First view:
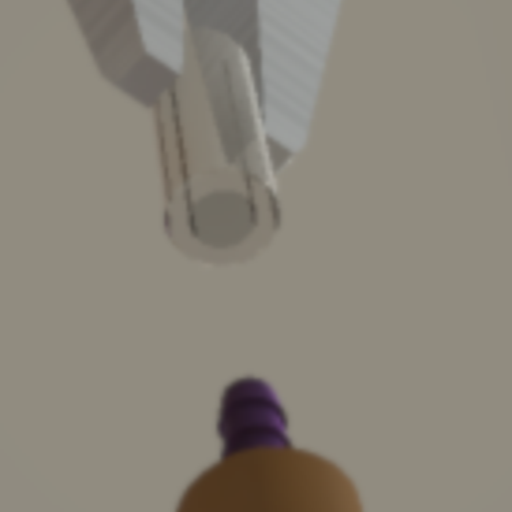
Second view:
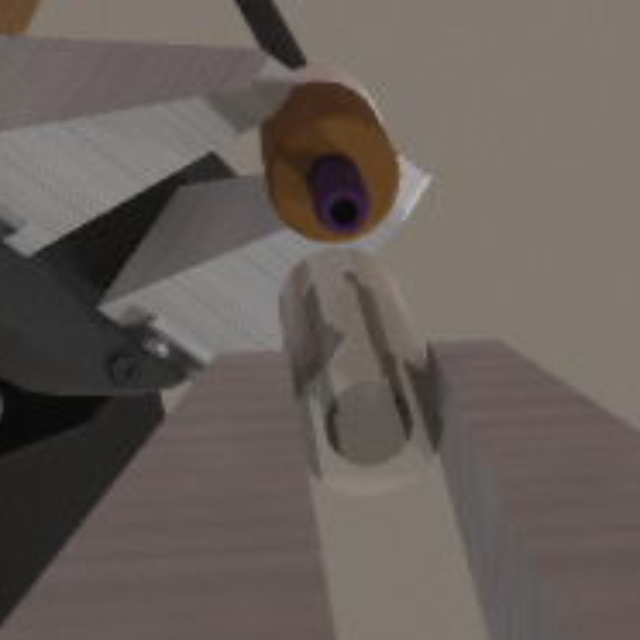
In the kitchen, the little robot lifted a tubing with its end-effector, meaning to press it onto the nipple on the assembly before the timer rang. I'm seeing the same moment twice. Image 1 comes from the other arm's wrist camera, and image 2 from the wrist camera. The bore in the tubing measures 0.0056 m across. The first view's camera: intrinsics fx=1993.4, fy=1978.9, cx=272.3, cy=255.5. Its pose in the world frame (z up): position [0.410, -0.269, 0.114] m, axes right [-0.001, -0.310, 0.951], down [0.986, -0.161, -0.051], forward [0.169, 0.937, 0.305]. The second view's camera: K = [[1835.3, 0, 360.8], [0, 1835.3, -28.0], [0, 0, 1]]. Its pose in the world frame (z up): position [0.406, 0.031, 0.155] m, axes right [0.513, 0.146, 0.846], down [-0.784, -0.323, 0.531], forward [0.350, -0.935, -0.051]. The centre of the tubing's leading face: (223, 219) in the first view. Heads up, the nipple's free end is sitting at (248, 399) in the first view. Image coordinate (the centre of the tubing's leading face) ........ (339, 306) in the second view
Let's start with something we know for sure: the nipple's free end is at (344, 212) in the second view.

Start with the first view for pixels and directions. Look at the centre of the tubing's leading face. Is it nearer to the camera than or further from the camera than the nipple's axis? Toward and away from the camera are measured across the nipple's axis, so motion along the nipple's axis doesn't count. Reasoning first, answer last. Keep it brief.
The first view: leading end at (223, 219), nipple at (248, 399)
The second view: leading end at (339, 306), nipple at (344, 212)
Let g be the gap along the axis, d the offset away from the first view's camera, and s the offset to the right in the first view
s ≈ 0.4 mm
In the first view it looks 15.1 mm out along the axis: 0.61 g - 0.8 d = 15.1
In the second view it looks -2.6 mm across the axis (right is positive): 0.89 d + 0.45 s = -2.6
Solving: g = 20.7 mm, d = -3.1 mm
So: nearer

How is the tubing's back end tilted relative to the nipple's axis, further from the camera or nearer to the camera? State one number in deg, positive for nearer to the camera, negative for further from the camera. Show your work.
Leading end at (223, 219)
20 mm back along its center line: (203, 105)
If it were straight, that would be at (203, 105)
The difference has a component of 0.0 px nearer to the camera
At about 9.58 px/mm, that's 0.0 / 9.58 = 0.0 mm
Its back end leans asin(0.0 / 20) = 0° that way
So: 0
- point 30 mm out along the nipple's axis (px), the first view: (214, 195)
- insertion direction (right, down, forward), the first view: [0.11, 0.54, -0.84]
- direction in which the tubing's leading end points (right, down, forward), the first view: [0.11, 0.54, -0.84]
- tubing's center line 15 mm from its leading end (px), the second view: (354, 367)
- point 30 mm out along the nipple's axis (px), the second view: (374, 309)
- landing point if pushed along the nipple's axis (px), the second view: (322, 239)
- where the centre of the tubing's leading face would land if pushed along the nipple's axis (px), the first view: (247, 365)
